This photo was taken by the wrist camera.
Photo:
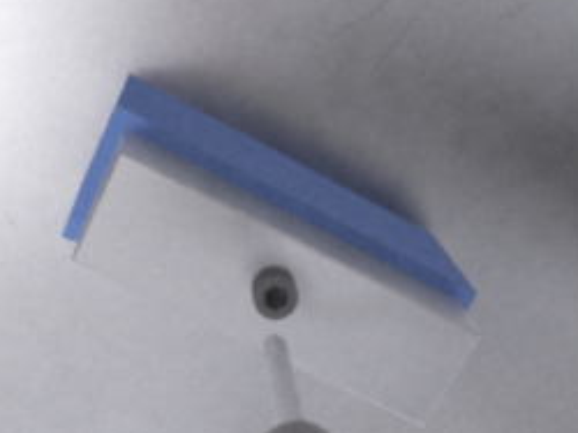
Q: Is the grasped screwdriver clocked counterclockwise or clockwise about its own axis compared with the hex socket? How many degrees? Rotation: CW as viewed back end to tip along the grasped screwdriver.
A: Clockwise, 2°

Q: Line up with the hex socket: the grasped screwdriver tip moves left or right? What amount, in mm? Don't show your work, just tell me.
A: Right, 2.4 mm

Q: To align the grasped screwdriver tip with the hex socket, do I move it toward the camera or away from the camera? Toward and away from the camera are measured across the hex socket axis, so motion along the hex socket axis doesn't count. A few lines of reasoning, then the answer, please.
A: Tip at (274, 345), hex socket at (275, 298)
Gap along the axis ≈ 13.5 mm
Pushed straight in, it lands at (269, 322)
Its miss has a component of 22.6 px away from the camera
Scale that way ≈ 4.59 px/mm
Offset = 22.6 / 4.59 = 4.9 mm
=> Toward
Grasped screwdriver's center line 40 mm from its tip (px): (290, 430)
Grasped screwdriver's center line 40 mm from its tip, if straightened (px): (290, 430)
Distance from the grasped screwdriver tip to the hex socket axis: 5.5 mm
